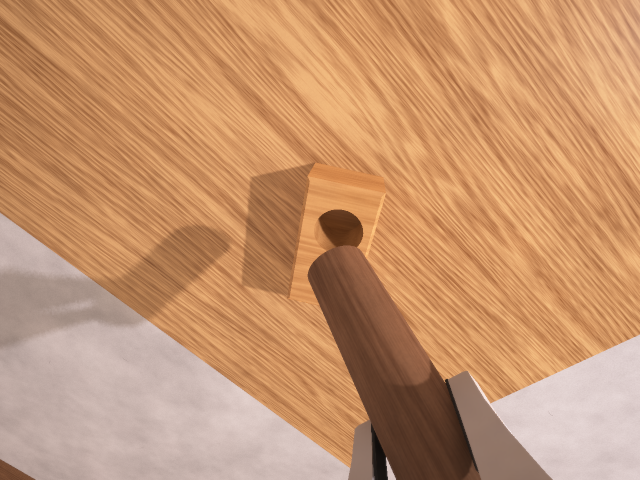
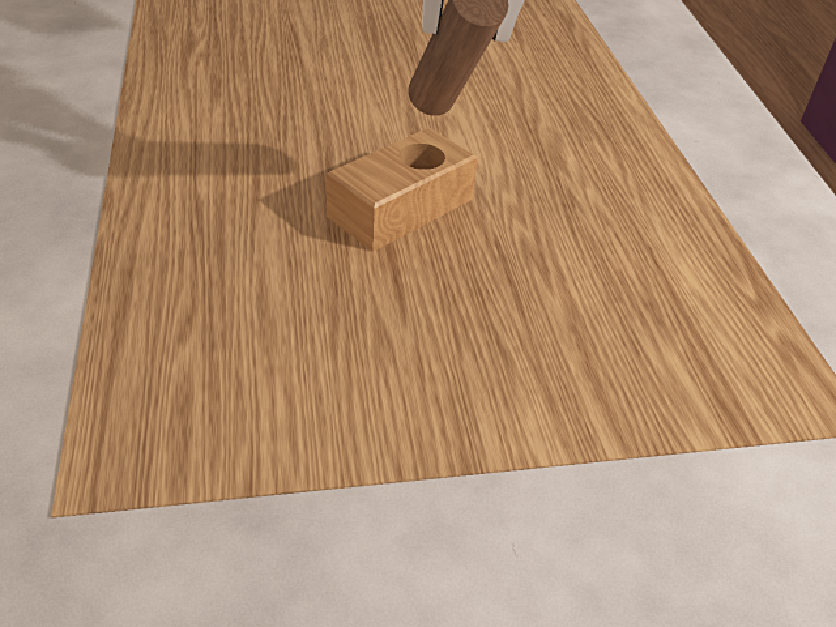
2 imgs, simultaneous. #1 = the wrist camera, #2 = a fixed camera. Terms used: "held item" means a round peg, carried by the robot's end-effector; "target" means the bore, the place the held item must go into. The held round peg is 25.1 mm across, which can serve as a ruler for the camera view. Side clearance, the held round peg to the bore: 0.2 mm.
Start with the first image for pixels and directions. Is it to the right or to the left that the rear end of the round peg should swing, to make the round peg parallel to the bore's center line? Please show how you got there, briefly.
Tip at [336, 268]
50 mm back along its center line: [397, 382]
If it were straight, that would be at [321, 360]
The difference has a component of 83.2 px to the right
At about 3.4 px/mm, that's 83.2 / 3.4 = 24.5 mm
Its rear end leans asin(24.5 / 50) = 29° that way, so its tip points to the left
Final answer: Left

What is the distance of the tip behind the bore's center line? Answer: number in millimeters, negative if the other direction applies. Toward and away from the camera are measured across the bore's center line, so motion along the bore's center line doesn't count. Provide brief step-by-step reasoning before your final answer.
The first image: tip at [336, 268], bore at [338, 232]
The second image: tip at [431, 93], bore at [422, 156]
Let g be the gap along the axis, d the offset away from the first image's camera, and s the offset to the right in the first image
s ≈ 1.8 mm
In the first image it looks 14.6 mm out along the axis: 0.43 g + 0.9 d - 0.01 s = 14.6
In the second image it looks 32.0 mm out along the axis: 0.84 g - 0.41 d - 0.36 s = 32.0
Solving: g = 37.9 mm, d = -1.9 mm
Final answer: -1.9

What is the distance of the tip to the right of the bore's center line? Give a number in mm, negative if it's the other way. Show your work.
Tip at [336, 268], bore at [338, 232]
Gap along the axis ≈ 38.0 mm
Pushed straight in, it lands at [342, 229]
Its miss has a component of 3.4 px to the right
Scale that way ≈ 1.94 px/mm
Offset = 3.4 / 1.94 = 1.8 mm
Final answer: 1.8

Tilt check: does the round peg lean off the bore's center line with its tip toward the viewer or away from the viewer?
Toward
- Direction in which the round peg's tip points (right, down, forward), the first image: [-0.35, -0.66, 0.67]
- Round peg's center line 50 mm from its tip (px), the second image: [459, 40]
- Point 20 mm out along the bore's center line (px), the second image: [424, 124]
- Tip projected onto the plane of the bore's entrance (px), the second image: [426, 156]
